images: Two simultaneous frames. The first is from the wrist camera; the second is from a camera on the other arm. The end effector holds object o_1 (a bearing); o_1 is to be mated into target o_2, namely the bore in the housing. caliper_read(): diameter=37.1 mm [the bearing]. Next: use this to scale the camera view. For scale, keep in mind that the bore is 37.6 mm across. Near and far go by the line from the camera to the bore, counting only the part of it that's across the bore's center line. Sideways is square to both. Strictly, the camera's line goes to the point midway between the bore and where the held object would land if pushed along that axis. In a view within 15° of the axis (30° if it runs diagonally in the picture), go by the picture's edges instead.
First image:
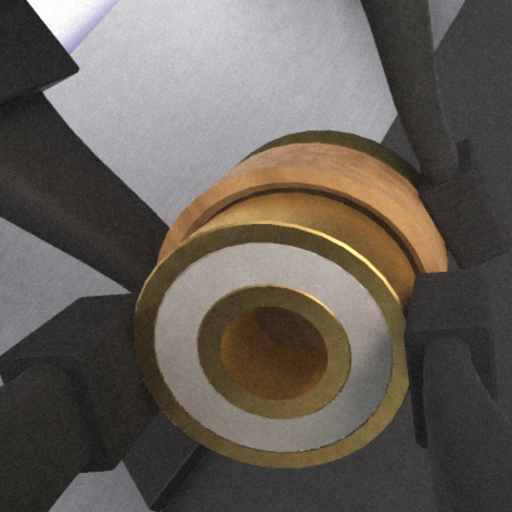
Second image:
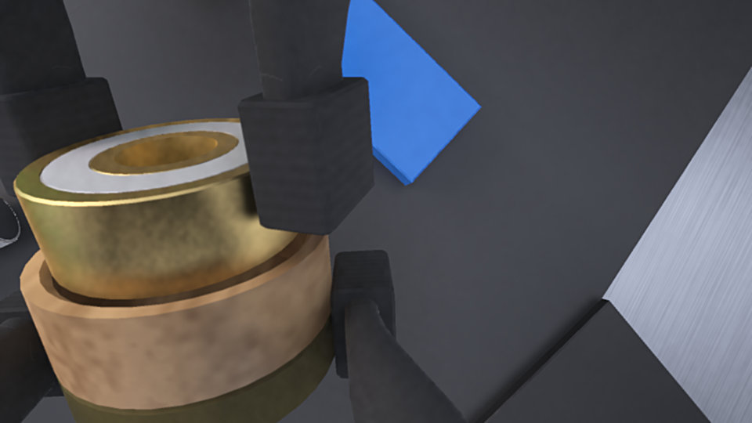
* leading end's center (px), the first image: (300, 309)
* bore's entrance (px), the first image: (302, 305)
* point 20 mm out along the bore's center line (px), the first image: (262, 386)
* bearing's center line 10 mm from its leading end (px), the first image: (280, 343)
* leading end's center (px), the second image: (188, 227)
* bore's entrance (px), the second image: (189, 234)
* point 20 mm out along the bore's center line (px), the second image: (161, 108)
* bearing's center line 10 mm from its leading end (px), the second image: (172, 168)
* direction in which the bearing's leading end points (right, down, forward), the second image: [0.05, 0.90, 0.44]
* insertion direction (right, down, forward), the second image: [0.04, 0.92, 0.39]
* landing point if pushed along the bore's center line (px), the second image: (189, 234)
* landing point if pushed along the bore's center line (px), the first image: (302, 305)
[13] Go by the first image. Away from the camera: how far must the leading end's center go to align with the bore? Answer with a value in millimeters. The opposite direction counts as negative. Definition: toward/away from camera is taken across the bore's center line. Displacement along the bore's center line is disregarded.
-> 0.0
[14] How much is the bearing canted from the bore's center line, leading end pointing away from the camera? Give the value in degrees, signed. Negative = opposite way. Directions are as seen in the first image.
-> 3
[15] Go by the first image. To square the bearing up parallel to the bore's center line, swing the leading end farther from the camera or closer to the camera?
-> closer
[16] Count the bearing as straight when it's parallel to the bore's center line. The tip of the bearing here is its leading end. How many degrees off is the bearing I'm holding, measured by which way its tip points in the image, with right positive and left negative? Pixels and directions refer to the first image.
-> 2°
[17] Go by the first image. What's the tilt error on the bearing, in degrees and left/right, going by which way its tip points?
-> 2° right
